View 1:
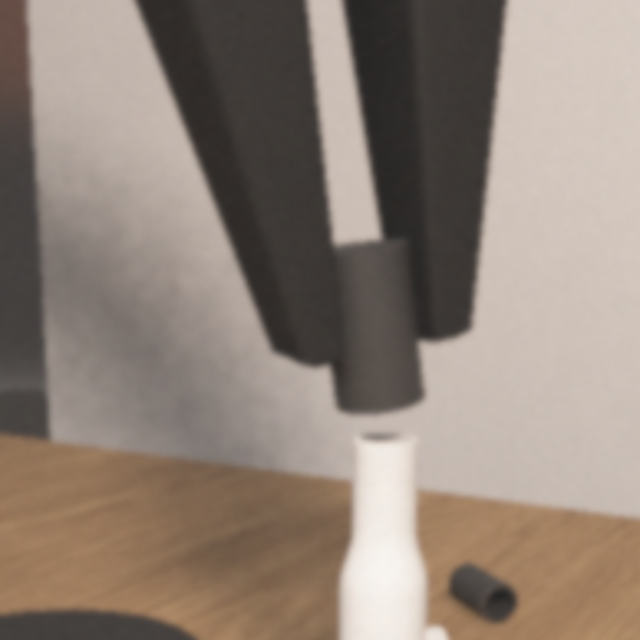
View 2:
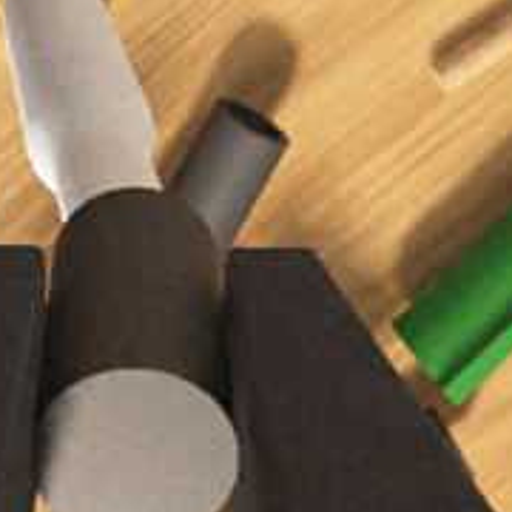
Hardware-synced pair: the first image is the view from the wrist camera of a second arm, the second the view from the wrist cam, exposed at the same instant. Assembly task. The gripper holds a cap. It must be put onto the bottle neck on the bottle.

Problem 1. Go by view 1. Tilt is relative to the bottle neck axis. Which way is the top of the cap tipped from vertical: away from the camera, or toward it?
toward
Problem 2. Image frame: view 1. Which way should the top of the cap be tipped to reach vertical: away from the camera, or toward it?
away
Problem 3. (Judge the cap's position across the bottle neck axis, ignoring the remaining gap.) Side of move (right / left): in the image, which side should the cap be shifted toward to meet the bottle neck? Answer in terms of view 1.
Right
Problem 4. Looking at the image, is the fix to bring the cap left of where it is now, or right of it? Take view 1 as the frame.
The fix is to bring it right.
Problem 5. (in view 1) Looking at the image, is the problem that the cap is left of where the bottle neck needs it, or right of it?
It's left of it.
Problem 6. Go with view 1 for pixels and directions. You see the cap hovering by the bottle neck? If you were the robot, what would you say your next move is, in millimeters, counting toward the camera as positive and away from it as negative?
+2 mm
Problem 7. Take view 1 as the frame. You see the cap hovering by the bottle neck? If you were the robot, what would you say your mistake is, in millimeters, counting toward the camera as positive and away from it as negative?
-2 mm
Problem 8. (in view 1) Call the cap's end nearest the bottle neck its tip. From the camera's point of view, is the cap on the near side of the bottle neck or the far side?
The far side.
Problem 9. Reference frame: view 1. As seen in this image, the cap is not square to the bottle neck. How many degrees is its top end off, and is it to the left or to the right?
8.2 degrees, to the left
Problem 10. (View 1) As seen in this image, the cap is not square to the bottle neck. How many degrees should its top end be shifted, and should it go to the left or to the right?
8.2 degrees, to the right
